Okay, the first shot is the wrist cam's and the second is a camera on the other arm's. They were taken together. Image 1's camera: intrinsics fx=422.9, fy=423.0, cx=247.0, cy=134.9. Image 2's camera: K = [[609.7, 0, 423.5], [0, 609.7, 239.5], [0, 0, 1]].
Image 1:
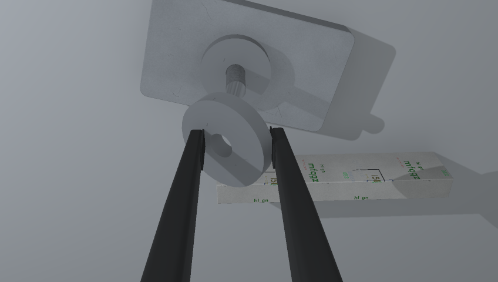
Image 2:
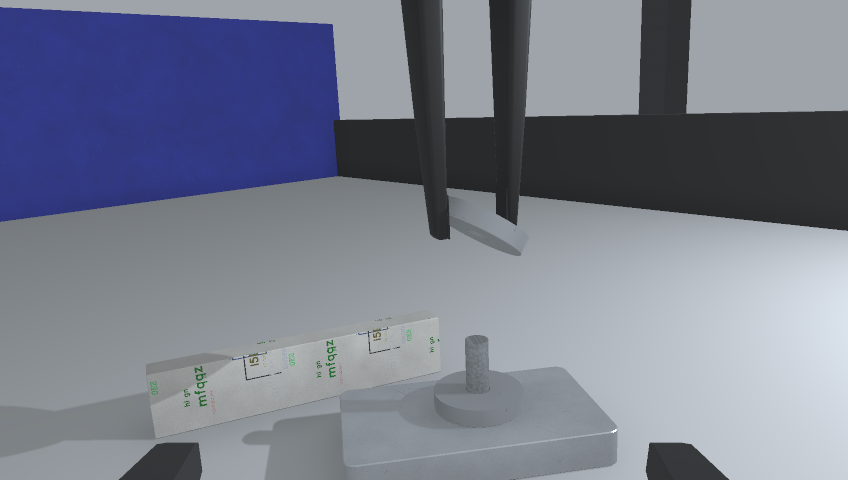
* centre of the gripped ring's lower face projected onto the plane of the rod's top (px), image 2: (481, 338)
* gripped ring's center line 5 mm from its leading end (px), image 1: (226, 141)
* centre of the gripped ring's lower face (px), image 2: (478, 235)
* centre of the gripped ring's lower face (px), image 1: (231, 136)
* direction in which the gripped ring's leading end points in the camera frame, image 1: [0.53, -0.48, 0.70]
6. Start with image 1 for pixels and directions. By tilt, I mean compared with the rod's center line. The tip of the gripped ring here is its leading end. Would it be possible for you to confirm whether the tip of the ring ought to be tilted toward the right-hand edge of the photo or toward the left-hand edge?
It ought to be tilted toward the left-hand edge.
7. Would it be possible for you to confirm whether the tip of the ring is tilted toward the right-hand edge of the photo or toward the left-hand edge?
It is tilted toward the right-hand edge.
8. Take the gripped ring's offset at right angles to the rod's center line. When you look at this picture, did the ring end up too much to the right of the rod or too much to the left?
left
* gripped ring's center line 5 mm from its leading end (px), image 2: (482, 226)
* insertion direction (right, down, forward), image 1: [-0.03, -0.50, 0.87]
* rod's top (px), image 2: (476, 339)
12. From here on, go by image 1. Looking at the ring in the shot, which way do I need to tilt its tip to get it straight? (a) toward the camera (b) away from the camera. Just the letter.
b
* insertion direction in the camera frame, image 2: [0.05, 0.97, 0.22]
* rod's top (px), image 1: (235, 90)
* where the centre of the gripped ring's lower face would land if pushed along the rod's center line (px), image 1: (231, 90)
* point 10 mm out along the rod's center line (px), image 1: (236, 97)
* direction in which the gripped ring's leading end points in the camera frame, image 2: [-0.45, 0.89, -0.09]
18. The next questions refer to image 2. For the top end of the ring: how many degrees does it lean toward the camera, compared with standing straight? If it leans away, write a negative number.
-21.0°
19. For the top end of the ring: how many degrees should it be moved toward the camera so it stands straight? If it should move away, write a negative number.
+21.0°
